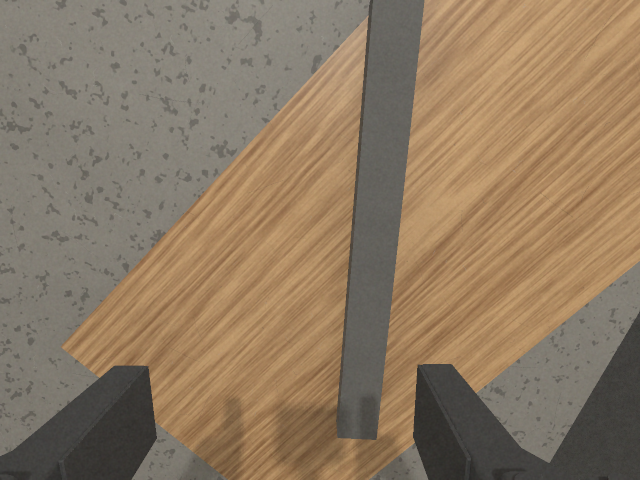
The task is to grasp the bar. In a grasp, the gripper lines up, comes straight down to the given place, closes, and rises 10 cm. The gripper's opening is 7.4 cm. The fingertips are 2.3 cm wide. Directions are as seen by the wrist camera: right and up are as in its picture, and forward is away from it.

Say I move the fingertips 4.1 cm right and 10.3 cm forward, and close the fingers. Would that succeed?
No

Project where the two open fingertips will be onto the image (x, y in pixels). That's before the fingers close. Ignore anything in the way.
(310, 315) and (432, 314)

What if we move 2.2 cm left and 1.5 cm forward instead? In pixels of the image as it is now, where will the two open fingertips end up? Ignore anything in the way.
(110, 379) and (334, 378)
